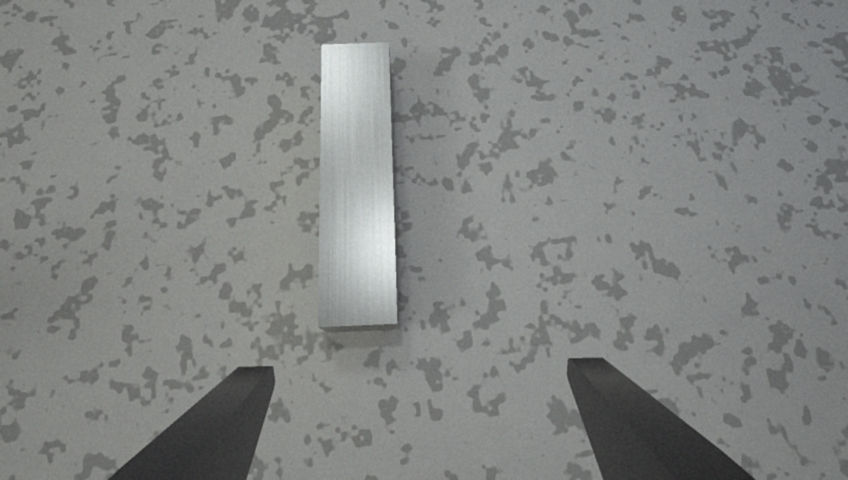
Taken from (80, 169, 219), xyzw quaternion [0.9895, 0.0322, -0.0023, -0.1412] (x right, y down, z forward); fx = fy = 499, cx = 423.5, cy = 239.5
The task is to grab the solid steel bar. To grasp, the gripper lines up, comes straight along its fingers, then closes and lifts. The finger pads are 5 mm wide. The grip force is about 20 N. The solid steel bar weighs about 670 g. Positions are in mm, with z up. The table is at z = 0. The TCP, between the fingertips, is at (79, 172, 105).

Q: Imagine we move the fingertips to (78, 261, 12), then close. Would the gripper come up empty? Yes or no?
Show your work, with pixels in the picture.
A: Open fingertips: (359, 173) and (504, 169)
Their height above the table: 12 mm
Way in: a finger hits the solid steel bar at (344, 183).
Answer: Yes

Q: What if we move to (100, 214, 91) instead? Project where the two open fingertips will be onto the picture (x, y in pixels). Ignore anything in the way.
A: (387, 217) and (627, 212)

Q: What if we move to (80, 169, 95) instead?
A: (287, 385) and (559, 377)

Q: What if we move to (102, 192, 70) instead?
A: (392, 310) and (609, 305)

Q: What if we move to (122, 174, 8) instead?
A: (445, 379) and (604, 375)

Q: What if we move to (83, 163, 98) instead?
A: (290, 415) and (574, 407)
